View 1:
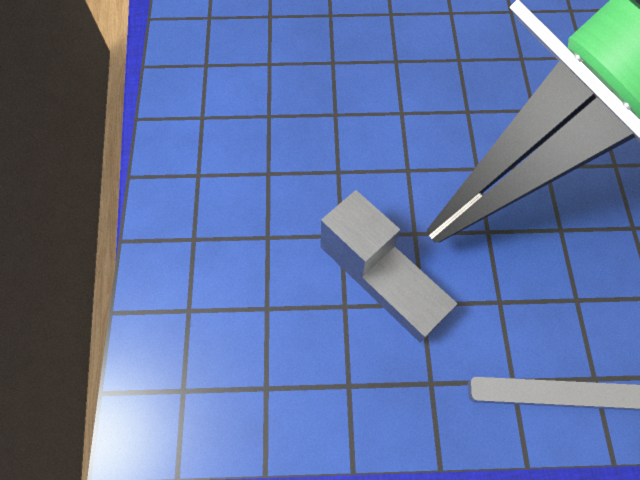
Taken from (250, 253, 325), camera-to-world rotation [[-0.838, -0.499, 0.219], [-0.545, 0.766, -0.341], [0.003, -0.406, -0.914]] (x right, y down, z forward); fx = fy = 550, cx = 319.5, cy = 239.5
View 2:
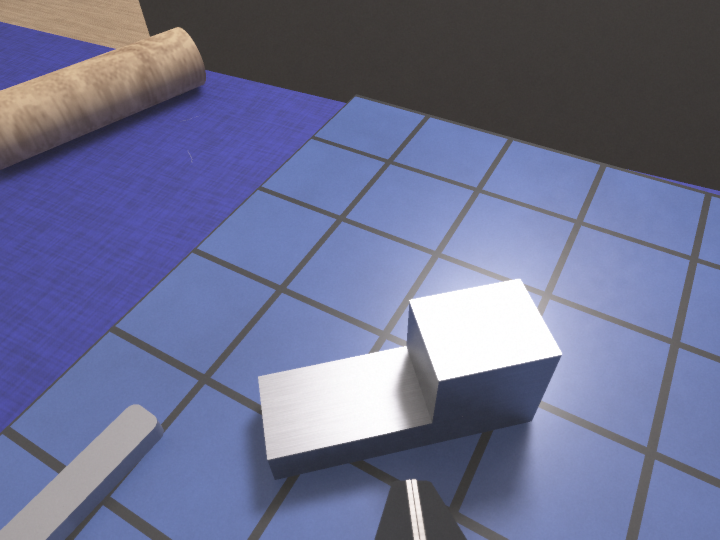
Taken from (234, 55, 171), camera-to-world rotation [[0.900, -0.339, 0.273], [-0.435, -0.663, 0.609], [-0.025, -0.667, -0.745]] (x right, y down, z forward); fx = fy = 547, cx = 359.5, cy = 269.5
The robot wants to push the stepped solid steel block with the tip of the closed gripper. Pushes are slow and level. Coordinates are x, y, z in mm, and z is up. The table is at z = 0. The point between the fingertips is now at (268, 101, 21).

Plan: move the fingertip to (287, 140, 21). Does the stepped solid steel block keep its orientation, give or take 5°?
Yes.

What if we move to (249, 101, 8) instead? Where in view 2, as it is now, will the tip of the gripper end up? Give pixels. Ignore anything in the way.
(350, 533)

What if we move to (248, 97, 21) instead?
(349, 533)
